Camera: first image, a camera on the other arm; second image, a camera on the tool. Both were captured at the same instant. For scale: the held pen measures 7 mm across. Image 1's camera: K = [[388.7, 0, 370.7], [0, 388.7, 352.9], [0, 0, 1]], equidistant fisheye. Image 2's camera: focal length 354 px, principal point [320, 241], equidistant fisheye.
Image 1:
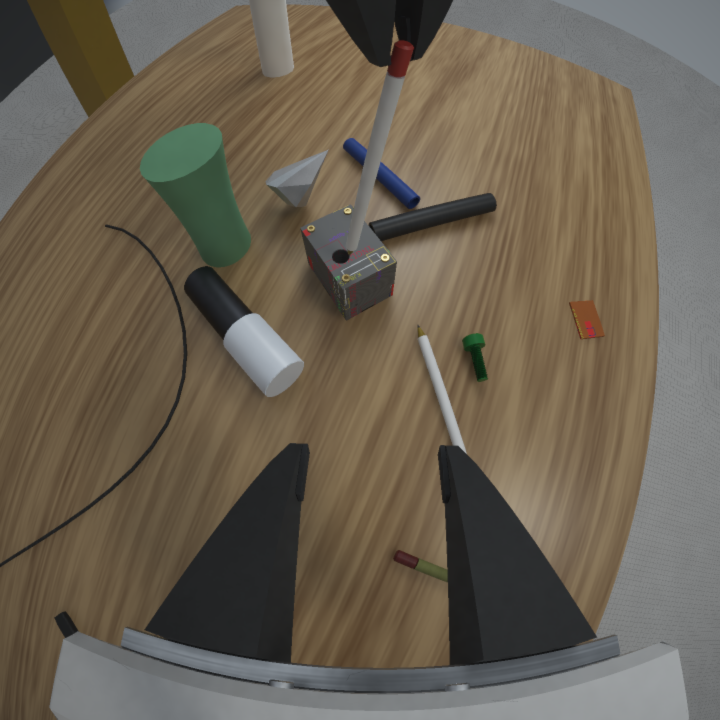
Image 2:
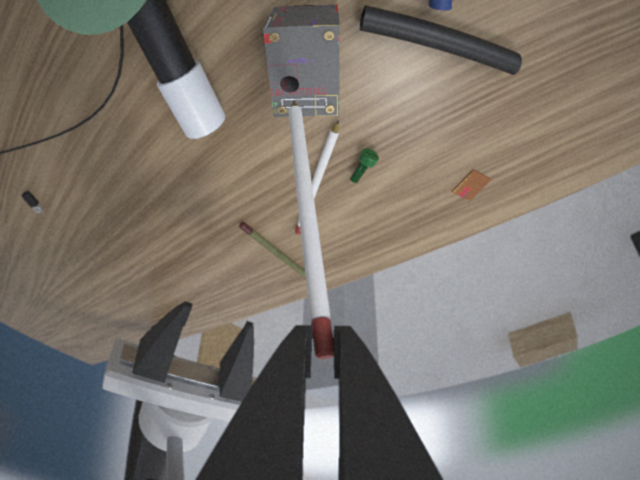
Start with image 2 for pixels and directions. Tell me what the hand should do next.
Swing the held pen's rear end 9° left and 4° toward the camera, pivoting on its leading end. Move the held pen 4.0 mm left and 5.9 mm toward the camera. Then push it straight in.
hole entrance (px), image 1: [340, 256]
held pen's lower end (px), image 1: [349, 255]
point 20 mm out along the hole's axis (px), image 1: [338, 237]
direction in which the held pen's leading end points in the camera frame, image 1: [-0.18, 0.34, 0.92]
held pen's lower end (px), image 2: [293, 100]
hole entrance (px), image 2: [289, 84]
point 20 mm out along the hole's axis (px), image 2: [285, 102]
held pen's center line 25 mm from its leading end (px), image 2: [297, 128]
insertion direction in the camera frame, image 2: [0.02, -0.80, 0.60]
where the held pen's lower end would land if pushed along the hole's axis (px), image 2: [294, 94]
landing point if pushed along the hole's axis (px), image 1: [349, 261]
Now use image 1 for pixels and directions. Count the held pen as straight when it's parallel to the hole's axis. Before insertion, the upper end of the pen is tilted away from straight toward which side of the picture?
Right
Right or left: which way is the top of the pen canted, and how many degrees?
Right, 10 degrees
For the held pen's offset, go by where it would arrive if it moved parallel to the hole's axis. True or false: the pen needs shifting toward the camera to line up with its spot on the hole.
False
